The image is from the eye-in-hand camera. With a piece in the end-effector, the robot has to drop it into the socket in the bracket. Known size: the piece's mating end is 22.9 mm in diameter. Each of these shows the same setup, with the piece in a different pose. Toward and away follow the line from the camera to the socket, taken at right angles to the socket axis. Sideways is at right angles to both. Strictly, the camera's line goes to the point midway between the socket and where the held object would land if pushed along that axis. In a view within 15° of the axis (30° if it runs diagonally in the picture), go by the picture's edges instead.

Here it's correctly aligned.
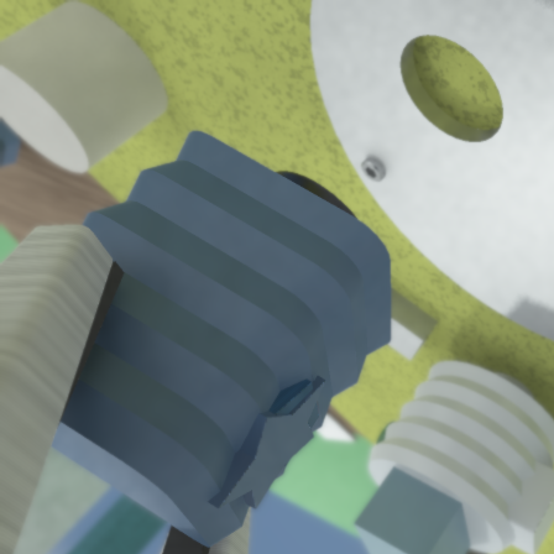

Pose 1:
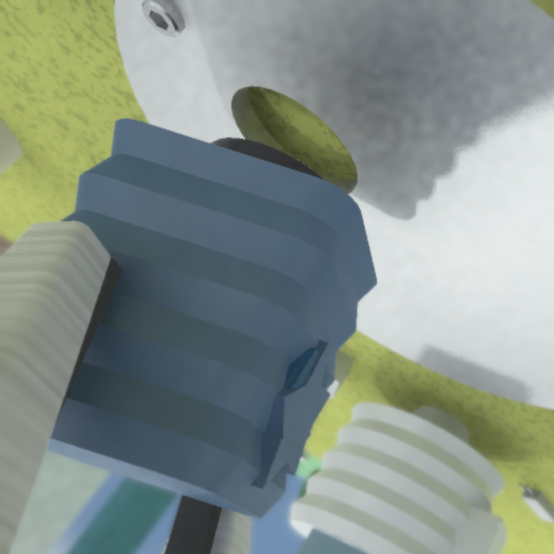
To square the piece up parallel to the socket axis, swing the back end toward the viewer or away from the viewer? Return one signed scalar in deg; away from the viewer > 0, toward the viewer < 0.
-1

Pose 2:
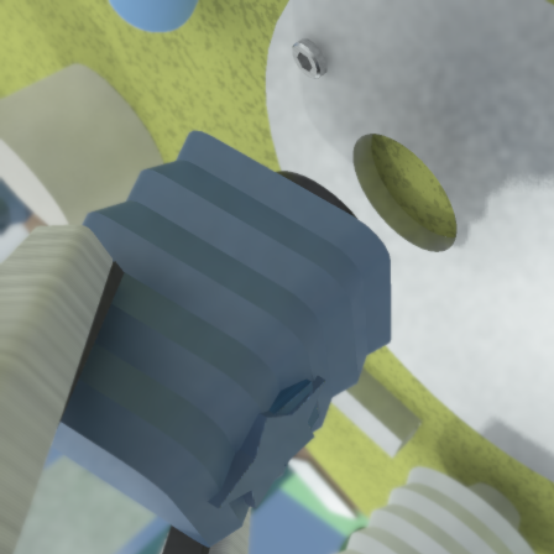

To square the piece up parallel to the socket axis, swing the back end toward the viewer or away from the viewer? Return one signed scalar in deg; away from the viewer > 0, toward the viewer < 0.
3

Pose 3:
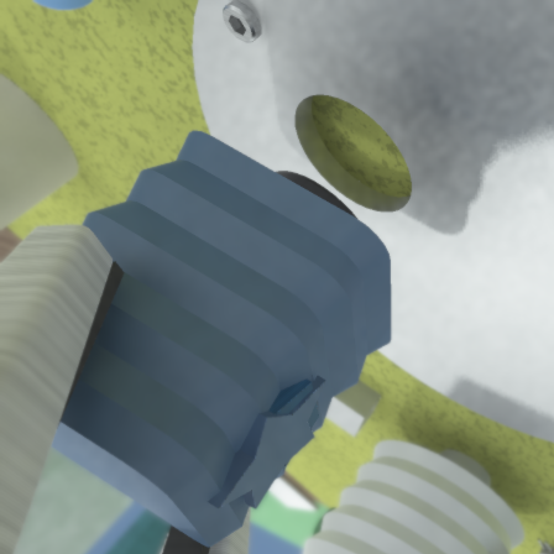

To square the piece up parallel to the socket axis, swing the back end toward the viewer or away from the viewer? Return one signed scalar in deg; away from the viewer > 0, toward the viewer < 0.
-2
